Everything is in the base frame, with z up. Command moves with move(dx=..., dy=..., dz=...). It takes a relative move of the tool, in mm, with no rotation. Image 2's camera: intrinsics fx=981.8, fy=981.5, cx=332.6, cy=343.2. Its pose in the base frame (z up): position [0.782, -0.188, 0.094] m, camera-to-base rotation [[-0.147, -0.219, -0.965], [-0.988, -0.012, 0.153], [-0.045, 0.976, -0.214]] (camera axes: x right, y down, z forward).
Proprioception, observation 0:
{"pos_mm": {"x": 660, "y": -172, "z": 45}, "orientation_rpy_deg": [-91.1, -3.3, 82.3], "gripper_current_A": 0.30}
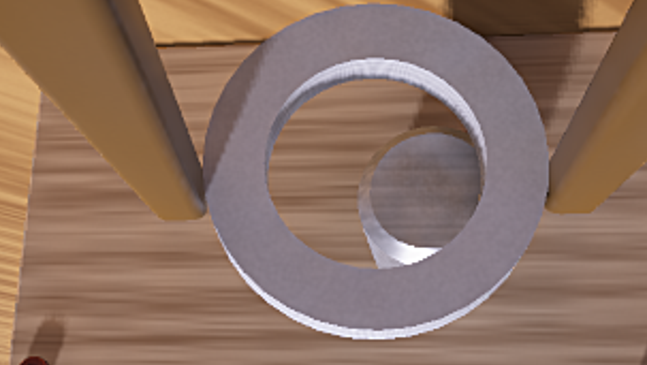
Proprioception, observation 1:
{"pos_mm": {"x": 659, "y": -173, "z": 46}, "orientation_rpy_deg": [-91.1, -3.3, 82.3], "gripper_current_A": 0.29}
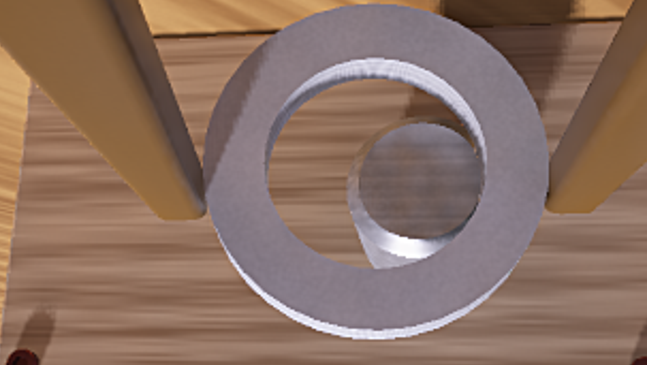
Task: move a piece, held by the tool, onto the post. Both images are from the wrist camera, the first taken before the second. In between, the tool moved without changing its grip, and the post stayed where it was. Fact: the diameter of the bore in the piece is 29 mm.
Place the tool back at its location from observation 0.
move(dx=1, dy=1, dz=-1)
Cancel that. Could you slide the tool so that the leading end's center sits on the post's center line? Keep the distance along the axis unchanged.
move(dx=0, dy=-6, dz=-1)
